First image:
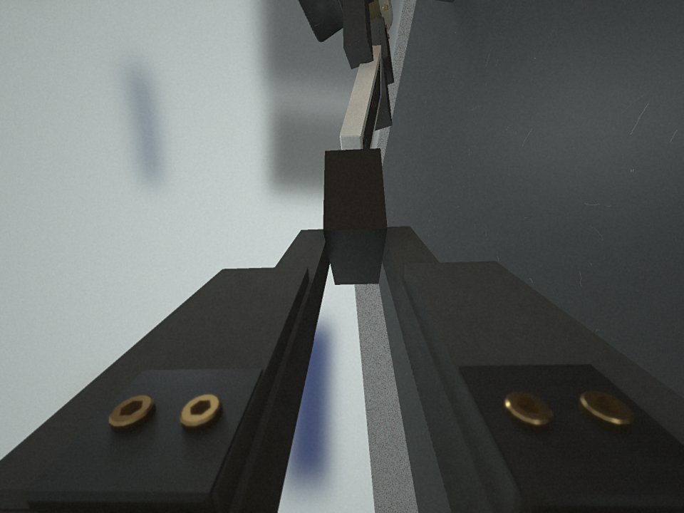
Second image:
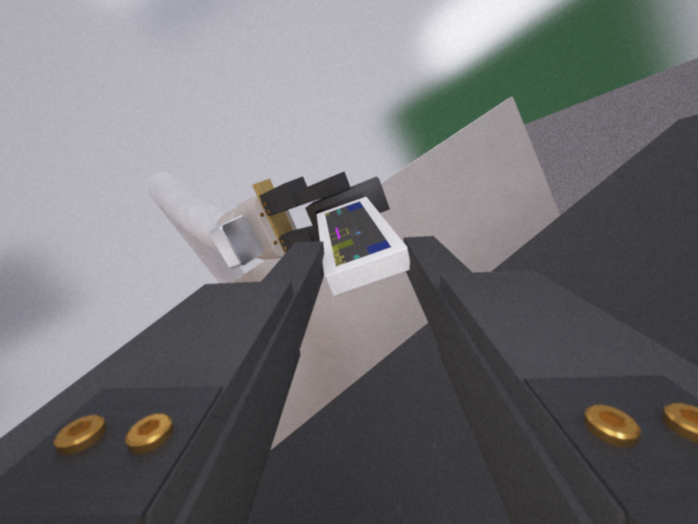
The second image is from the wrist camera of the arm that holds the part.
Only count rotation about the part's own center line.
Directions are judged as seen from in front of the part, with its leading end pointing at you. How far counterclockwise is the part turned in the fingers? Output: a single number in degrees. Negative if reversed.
-14
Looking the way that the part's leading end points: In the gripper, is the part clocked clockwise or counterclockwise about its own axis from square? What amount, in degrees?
counterclockwise, 14°
